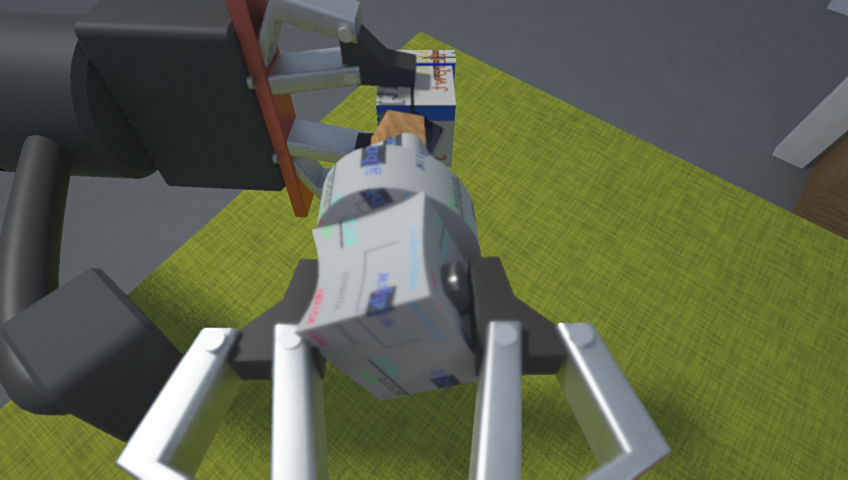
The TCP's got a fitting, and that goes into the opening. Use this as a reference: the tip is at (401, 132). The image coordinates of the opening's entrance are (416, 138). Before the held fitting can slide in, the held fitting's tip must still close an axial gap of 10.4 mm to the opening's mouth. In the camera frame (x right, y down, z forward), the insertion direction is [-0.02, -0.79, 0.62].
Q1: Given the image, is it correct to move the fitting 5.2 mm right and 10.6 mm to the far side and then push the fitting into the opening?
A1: No. Swing the fitting's tail end 4 deg to the far side, pivoting on its tip. Roll it 24 deg clockwise, as seen from its tail end. Then make that move, and guide it straight in.
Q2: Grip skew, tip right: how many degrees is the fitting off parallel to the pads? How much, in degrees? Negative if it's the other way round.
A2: -1
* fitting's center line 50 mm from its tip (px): (401, 247)
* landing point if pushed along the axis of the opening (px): (401, 113)
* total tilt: 4 deg
